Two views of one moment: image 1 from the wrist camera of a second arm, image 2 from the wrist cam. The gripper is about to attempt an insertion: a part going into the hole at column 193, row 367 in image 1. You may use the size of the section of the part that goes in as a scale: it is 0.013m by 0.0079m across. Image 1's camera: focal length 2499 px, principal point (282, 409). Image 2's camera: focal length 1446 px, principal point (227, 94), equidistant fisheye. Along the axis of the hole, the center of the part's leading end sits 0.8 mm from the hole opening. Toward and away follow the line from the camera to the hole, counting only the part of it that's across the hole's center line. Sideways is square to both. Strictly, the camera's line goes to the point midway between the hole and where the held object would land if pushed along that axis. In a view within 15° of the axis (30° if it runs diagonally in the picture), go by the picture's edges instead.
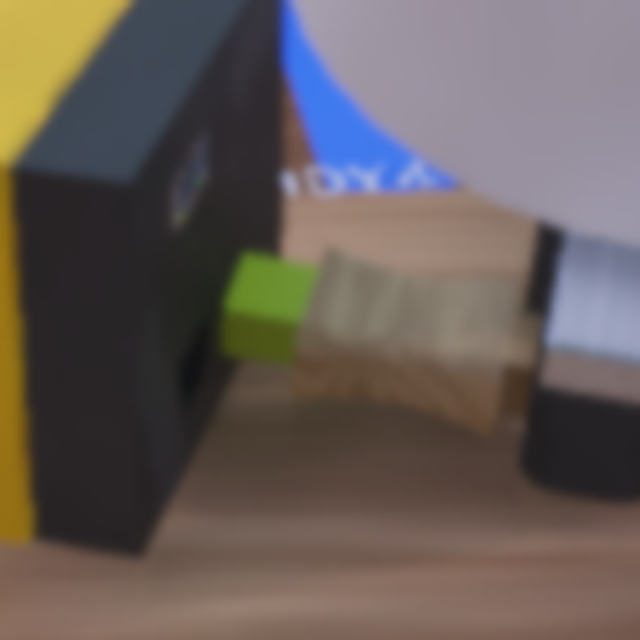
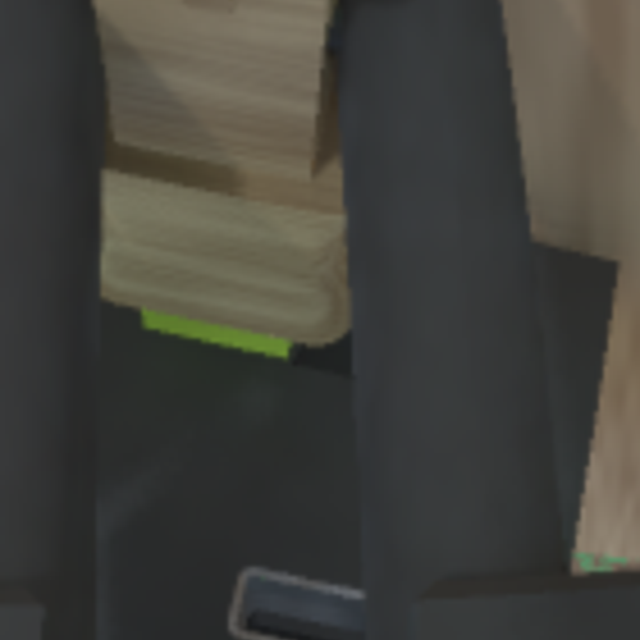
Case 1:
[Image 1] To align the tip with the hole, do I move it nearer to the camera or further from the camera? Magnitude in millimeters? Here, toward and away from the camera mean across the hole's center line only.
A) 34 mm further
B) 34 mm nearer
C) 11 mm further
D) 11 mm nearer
D

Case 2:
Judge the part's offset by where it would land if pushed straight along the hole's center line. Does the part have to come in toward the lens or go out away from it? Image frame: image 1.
in

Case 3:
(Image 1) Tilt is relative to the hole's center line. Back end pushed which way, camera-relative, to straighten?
Toward the camera.
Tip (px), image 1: (231, 307)
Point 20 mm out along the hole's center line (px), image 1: (357, 392)
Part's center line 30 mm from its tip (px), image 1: (471, 349)
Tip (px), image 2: (226, 304)
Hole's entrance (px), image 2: (373, 338)
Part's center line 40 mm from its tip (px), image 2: (222, 74)
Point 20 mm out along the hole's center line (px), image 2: (410, 272)
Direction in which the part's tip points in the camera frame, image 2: [0.00, 0.50, 0.86]
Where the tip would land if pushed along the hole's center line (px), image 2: (225, 307)
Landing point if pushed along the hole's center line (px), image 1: (225, 306)
